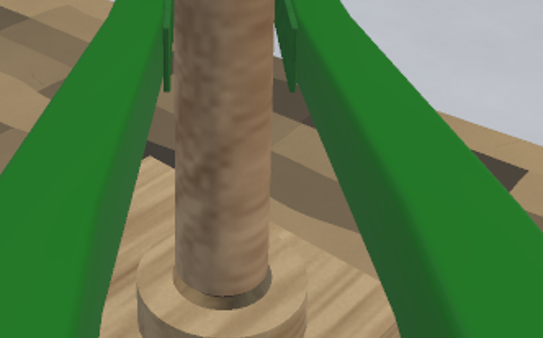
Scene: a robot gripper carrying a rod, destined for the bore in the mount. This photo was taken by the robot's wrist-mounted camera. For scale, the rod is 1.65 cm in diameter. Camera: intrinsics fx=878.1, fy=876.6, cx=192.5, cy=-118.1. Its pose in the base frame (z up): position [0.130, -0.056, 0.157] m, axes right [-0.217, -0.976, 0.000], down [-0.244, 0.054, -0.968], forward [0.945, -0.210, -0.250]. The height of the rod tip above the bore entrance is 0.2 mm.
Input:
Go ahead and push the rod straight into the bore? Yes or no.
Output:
Yes. It's lined up and straight, so guide it straight in.
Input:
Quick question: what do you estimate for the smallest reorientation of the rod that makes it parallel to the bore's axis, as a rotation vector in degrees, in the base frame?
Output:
[0, 0, 0]
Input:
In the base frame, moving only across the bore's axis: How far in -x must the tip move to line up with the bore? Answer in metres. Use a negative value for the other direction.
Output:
0.0002
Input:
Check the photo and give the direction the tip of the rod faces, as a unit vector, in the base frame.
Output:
[0.00, 0.00, -1.00]
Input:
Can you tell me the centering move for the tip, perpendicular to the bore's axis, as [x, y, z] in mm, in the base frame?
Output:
[-0.2, 0.0, 0.0]
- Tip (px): (221, 272)
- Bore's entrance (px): (222, 274)
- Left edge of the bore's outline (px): (172, 273)
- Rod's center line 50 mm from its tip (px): (224, 11)
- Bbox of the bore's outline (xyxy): [172, 242, 272, 310]
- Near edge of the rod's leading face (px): (221, 297)
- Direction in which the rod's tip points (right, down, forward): [0.00, 0.97, 0.25]
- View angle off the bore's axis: 51°
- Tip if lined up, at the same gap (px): (222, 273)
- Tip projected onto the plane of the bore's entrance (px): (221, 273)
